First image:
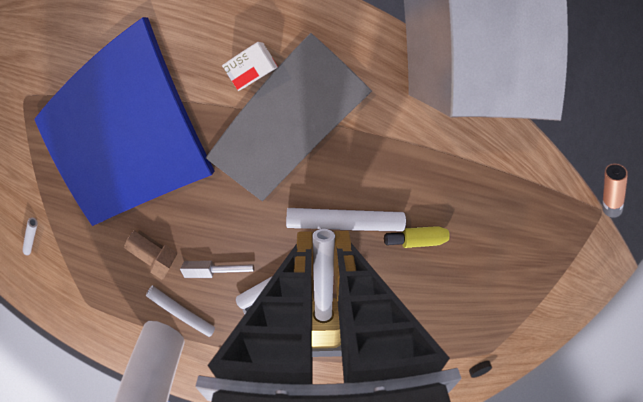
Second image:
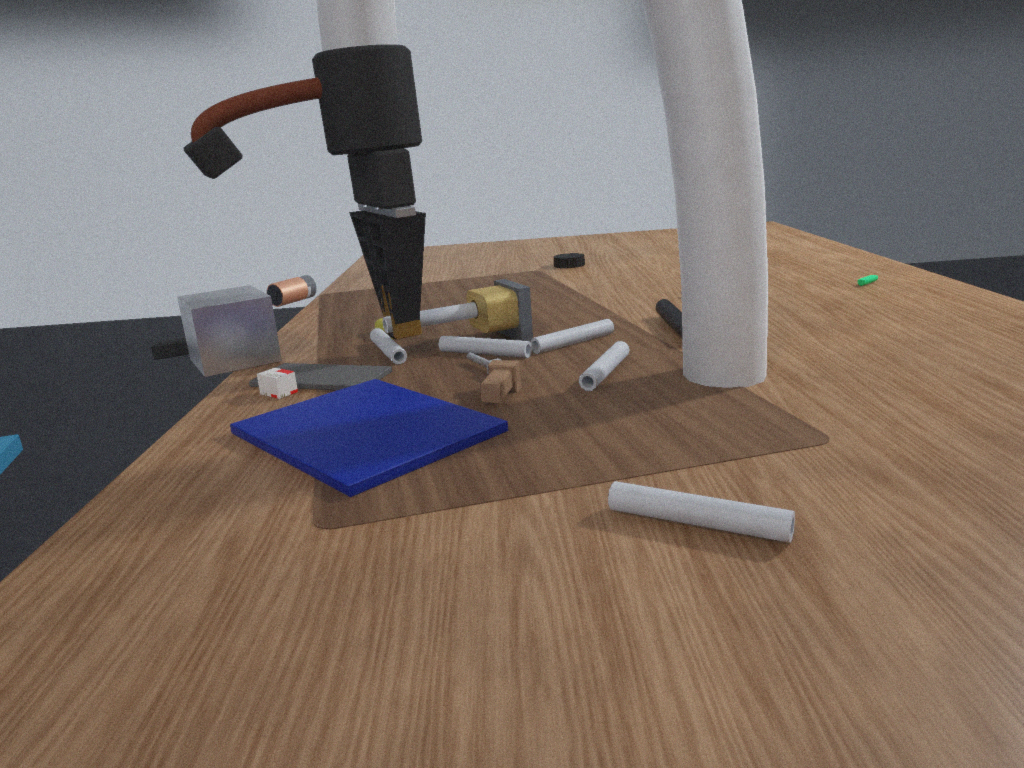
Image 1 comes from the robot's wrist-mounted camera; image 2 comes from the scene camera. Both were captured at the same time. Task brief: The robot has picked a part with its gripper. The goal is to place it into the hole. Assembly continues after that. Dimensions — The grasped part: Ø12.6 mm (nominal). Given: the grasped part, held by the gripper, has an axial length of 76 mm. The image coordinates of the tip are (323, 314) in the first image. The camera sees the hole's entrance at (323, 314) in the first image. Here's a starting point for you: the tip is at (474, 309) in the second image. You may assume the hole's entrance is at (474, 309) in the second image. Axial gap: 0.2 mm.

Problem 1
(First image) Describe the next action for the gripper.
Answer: It's lined up and straight, so push it straight in.
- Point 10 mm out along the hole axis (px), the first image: (323, 306)
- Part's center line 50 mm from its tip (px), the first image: (323, 267)
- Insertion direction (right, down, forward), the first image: [0.00, 0.86, 0.51]
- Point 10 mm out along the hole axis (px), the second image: (463, 311)
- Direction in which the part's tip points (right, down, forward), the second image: [0.90, -0.20, 0.39]
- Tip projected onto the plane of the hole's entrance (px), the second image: (474, 309)
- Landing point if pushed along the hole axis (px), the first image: (323, 314)
